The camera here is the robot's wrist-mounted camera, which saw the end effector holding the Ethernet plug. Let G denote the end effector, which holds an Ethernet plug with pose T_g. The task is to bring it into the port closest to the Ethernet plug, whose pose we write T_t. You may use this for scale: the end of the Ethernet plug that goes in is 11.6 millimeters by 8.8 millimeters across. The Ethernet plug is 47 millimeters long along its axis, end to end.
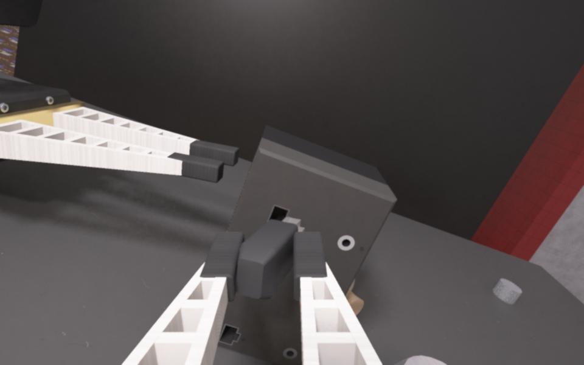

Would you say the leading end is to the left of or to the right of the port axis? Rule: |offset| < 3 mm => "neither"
right
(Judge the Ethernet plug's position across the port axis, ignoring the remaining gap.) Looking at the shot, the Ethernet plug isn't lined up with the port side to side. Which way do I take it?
Left
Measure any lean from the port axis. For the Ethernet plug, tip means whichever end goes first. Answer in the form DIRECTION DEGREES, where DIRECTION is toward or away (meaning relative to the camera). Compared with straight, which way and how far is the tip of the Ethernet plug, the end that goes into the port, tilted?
away 8
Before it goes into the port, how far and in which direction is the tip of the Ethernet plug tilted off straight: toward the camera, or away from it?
8° away from the camera
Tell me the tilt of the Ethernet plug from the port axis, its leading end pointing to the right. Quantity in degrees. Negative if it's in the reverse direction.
+17
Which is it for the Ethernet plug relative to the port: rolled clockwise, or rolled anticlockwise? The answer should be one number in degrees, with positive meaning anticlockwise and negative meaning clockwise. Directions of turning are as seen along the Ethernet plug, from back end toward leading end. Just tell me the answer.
+17
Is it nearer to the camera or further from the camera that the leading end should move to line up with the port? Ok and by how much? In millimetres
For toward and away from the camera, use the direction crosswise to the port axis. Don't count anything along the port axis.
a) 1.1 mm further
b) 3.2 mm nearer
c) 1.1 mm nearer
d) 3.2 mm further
d
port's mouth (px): (277, 218)
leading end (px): (292, 230)
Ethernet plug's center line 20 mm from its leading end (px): (277, 247)
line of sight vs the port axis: 26°
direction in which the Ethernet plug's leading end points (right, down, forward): [0.29, -0.20, 0.94]
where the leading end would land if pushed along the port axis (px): (292, 213)
